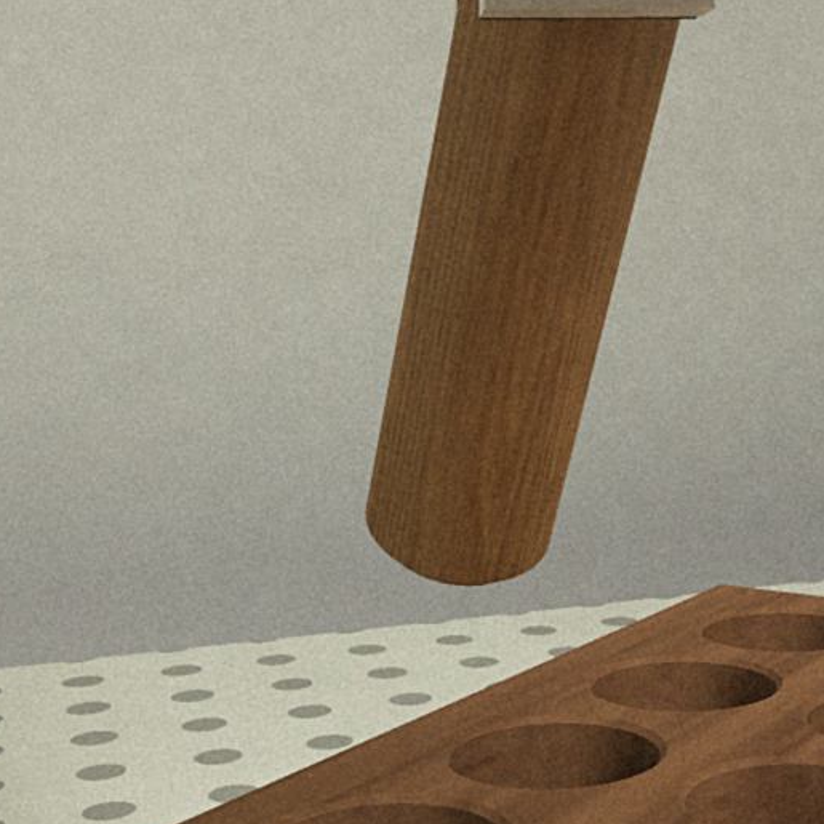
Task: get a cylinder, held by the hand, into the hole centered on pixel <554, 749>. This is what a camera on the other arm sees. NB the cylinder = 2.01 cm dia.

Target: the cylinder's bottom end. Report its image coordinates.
(455, 536)
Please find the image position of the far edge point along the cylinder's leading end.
(463, 493)
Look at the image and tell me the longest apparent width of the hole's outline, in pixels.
211
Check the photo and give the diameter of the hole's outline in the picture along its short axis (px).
69
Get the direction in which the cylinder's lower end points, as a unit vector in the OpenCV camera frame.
[-0.21, 0.87, 0.45]
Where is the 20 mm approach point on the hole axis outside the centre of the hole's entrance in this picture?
(551, 567)
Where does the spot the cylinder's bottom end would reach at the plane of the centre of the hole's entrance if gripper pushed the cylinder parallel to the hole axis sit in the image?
(459, 753)
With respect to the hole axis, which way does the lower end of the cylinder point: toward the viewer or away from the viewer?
Away
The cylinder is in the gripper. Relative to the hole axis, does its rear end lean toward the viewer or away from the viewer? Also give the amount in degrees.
27° toward
